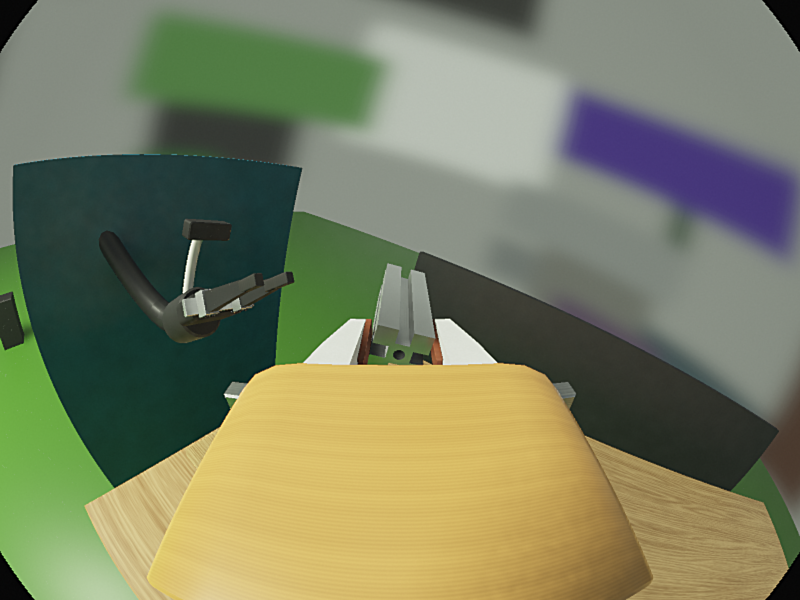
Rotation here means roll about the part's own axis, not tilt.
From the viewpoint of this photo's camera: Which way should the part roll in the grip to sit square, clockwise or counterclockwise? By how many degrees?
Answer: Counterclockwise, 15.4°
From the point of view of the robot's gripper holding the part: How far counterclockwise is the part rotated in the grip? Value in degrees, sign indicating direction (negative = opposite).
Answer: -15.4
